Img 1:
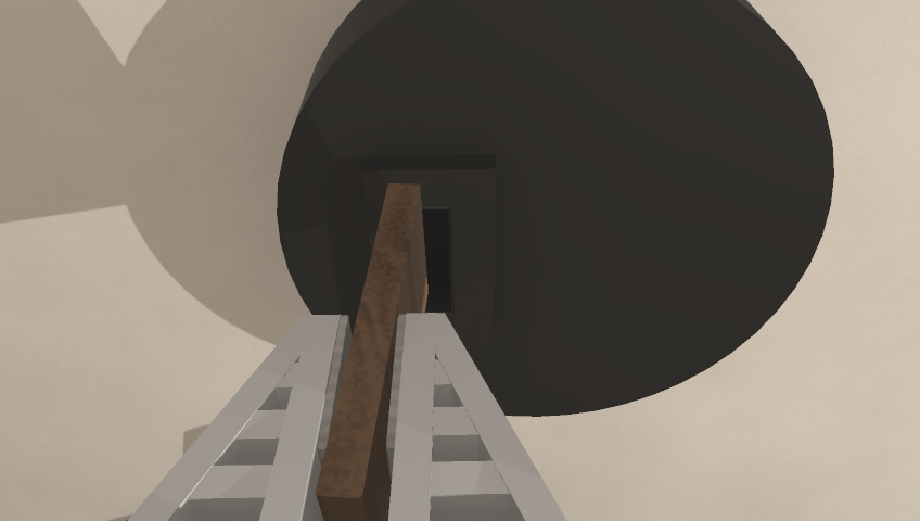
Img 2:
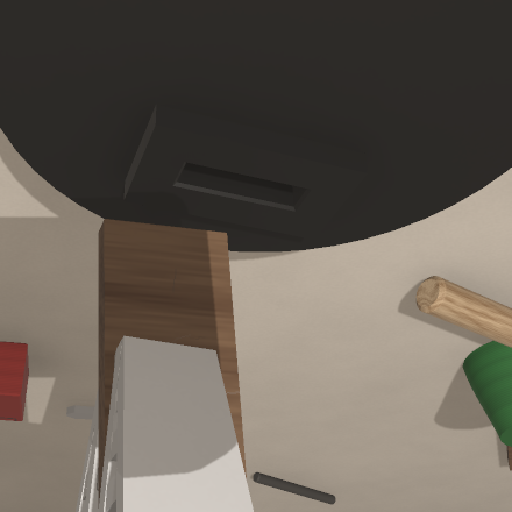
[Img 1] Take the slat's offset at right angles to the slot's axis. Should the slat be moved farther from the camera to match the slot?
Yes
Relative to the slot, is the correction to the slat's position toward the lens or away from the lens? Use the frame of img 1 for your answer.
Away from the lens
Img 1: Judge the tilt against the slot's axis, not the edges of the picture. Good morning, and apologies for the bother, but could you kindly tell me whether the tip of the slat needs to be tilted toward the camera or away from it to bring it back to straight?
Away
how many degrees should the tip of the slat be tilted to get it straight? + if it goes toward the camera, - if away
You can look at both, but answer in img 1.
-6°
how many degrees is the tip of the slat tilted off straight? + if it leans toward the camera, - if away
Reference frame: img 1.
+6°
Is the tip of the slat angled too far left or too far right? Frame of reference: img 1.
Too far right
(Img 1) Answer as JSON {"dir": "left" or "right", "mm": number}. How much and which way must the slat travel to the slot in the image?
{"dir": "right", "mm": 3.9}
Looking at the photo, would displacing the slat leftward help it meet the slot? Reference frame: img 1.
No
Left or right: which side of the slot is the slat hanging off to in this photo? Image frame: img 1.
left
